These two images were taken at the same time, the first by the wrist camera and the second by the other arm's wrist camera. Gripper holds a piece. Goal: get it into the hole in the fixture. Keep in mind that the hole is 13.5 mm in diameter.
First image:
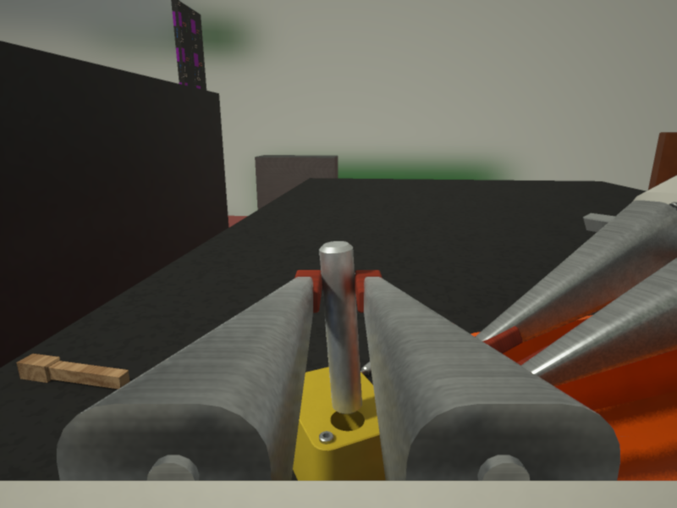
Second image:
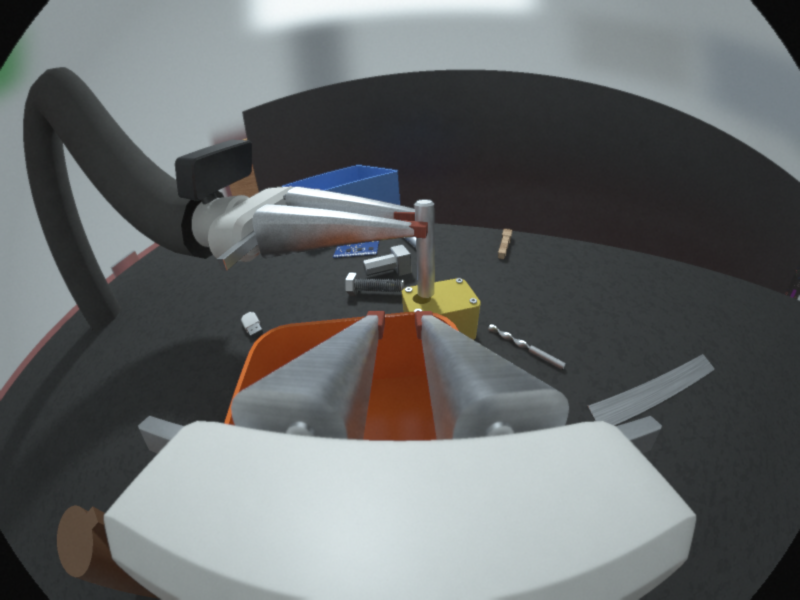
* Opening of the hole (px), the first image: (347, 419)
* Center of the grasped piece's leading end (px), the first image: (347, 407)
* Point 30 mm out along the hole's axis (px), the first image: (347, 350)
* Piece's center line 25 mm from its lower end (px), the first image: (343, 350)
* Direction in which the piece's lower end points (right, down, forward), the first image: [0.07, 0.96, 0.27]
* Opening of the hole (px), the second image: (421, 298)
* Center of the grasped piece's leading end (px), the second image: (426, 294)
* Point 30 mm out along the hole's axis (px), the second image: (420, 261)
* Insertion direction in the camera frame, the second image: [0.07, 0.80, 0.60]
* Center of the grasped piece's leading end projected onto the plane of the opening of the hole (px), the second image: (426, 298)
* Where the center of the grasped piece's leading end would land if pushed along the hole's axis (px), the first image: (347, 414)
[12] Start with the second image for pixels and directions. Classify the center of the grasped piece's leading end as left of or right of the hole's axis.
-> Right
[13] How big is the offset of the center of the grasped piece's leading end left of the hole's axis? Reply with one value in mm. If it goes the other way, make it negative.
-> -3.1
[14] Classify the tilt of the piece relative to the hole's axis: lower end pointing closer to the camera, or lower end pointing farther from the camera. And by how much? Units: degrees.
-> 4 degrees closer
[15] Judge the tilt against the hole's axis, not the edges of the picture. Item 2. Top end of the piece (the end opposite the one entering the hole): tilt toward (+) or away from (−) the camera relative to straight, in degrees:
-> -4°
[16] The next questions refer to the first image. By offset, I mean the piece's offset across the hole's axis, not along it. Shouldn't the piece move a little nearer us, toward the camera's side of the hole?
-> Yes
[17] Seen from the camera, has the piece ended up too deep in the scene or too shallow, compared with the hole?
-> Too deep
